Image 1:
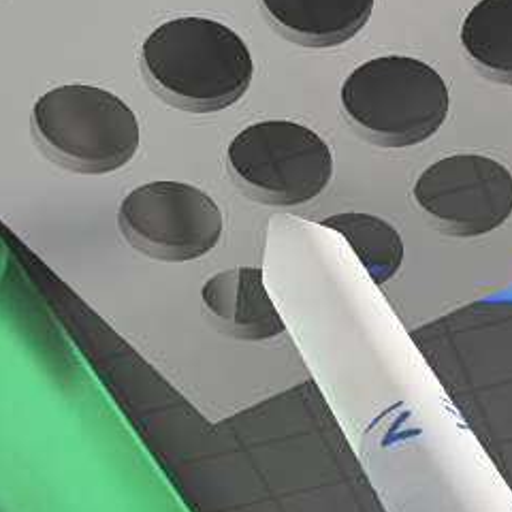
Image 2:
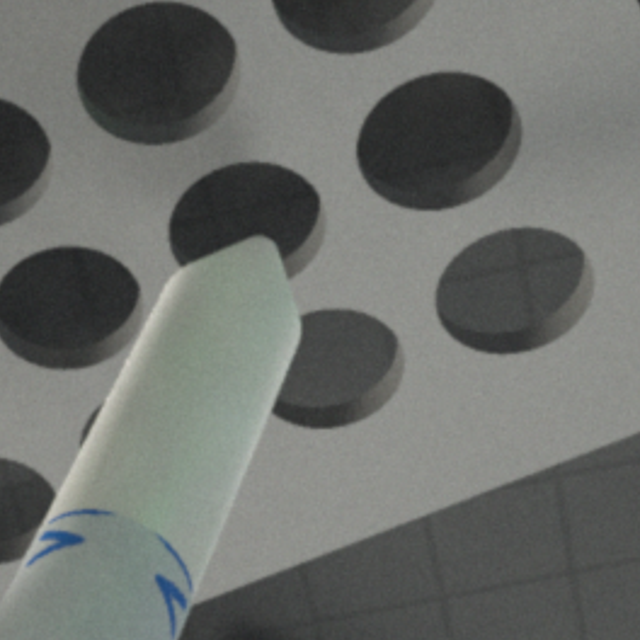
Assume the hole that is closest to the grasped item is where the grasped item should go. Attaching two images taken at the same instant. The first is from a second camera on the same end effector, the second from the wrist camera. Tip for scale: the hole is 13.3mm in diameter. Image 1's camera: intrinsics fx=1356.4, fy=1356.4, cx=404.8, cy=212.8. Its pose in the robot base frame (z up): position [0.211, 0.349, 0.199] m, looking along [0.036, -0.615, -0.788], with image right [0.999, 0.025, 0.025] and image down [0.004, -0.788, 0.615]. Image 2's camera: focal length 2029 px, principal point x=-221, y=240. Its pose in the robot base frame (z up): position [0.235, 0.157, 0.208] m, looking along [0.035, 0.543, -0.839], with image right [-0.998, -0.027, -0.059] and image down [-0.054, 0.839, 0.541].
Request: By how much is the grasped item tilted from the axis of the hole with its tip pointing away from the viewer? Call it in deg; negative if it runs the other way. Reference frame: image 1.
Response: 5

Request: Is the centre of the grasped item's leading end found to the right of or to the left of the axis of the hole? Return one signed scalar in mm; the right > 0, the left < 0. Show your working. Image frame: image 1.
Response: Tip at x=279, y=221, hole at x=278, y=164
Gap along the axis ≈ 7.9 mm
Pushed straight in, it lands at x=282, y=182
Its miss has a component of 5.1 px to the right
Scale that way ≈ 7.96 px/mm
Offset = 5.1 / 7.96 = 0.6 mm
So: 0.6

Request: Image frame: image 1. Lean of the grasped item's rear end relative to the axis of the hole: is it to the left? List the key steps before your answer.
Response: Tip at x=279, y=221
30 mm back along its center line: x=370, y=373
If it were straight, that would be at x=266, y=398
The difference has a component of 102.3 px to the right
At about 9.5 px/mm, that's 102.3 / 9.5 = 10.8 mm
Its rear end leans asin(10.8 / 30) = 21° that way, so its tip points to the left
So: No

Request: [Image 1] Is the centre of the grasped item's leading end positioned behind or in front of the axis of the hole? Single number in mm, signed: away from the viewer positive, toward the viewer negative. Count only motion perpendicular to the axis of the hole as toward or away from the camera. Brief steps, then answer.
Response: Image 1: tip at x=279, y=221, hole at x=278, y=164
Image 2: tip at x=260, y=250, hole at x=247, y=228
Let g be the gap along the axis, d the offset away from image 1's camera, and s the offset to the right in image 1
s ≈ 0.6 mm
In image 1 it looks 6.9 mm out along the axis: 0.59 g + 0.81 d = 6.9
In image 2 it looks 2.0 mm out along the axis: 0.55 g - 0.75 d - 0.36 s = 2.0
Solving: g = 7.8 mm, d = 2.8 mm
So: 2.8
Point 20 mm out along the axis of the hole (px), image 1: x=270, y=267
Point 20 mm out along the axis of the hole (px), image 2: x=282, y=368
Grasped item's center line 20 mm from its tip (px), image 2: x=194, y=394
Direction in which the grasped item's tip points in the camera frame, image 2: [0.42, -0.53, 0.74]
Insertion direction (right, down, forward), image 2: [0.06, -0.54, 0.84]
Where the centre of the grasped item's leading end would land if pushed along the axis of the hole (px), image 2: x=247, y=199
